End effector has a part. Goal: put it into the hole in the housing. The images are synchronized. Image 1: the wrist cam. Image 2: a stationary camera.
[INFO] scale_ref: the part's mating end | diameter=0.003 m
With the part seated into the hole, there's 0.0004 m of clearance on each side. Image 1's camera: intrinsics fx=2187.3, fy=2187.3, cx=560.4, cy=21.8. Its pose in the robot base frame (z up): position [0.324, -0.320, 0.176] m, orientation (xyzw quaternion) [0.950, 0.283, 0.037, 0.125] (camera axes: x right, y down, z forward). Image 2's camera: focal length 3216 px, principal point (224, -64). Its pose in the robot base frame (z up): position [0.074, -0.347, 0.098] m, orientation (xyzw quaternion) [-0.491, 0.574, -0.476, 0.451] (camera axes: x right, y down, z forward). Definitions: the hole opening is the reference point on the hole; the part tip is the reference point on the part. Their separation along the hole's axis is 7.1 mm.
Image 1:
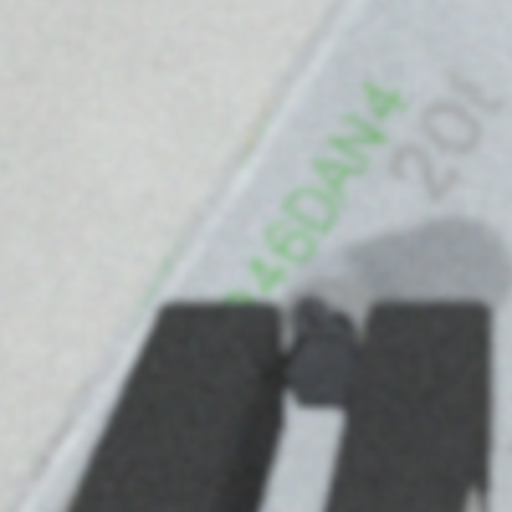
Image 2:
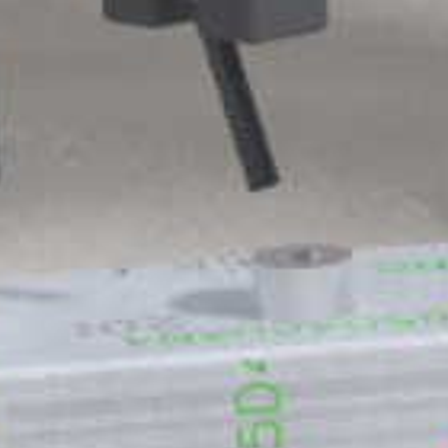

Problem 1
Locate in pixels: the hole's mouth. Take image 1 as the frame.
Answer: (333, 333)
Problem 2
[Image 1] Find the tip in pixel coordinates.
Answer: (310, 315)
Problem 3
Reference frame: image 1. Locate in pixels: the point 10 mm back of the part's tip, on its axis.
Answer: (317, 345)
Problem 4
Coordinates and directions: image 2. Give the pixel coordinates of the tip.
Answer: (264, 186)
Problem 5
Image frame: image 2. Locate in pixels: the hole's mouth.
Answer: (301, 256)
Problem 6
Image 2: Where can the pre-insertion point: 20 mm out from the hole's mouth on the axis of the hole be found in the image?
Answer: (291, 30)
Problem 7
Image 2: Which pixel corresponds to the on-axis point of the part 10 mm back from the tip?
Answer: (230, 76)
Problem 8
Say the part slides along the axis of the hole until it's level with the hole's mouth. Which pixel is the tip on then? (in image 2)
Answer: (268, 267)
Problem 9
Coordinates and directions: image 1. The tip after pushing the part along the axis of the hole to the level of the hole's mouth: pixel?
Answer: (321, 276)
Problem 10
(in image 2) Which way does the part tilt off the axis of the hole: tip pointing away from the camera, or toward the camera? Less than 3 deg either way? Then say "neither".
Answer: neither
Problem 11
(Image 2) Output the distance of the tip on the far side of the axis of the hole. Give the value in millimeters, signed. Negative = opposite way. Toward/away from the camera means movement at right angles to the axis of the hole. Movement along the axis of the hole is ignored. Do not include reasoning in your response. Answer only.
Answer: -3
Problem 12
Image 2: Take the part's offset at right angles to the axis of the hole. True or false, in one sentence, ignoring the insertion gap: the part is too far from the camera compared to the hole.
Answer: False, it is not too far from the camera.
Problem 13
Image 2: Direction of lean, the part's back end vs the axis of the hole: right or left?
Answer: Left
